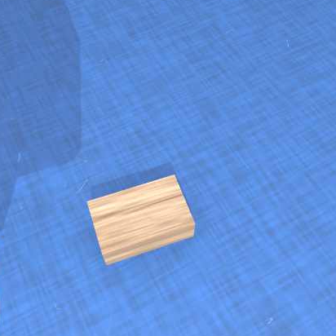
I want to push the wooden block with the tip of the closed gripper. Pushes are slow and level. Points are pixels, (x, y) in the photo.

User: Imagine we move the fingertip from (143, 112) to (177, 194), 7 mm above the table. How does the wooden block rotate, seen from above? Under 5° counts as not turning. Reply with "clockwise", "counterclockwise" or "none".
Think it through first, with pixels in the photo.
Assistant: In the photo, it goes mostly down.
The center of mass is at (141, 219).
The push's line passes right of the center of mass.
Pushing down, right of the center of mass, turns it clockwise.
Answer: clockwise
